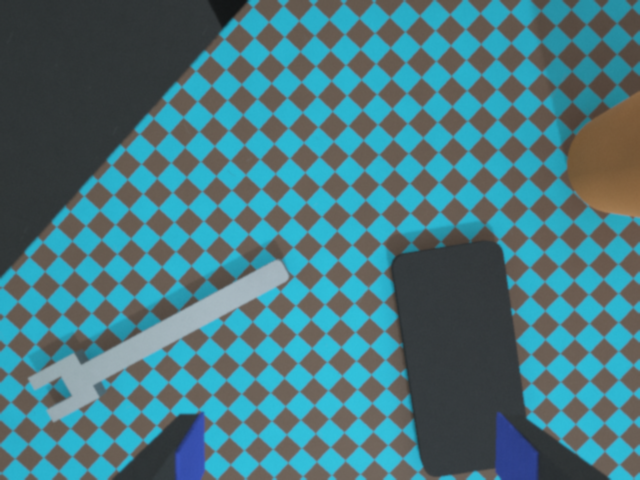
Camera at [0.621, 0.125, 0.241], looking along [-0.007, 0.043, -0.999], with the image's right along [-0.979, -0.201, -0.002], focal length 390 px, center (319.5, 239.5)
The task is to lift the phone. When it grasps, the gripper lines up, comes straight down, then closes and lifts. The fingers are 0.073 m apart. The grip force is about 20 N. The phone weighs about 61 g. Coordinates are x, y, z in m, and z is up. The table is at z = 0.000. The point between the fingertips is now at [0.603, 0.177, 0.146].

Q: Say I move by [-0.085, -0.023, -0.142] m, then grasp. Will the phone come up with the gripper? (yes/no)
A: no

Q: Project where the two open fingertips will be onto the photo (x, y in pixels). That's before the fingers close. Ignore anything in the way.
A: [416, 303] and [535, 304]

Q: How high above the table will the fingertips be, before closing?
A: 0.004 m
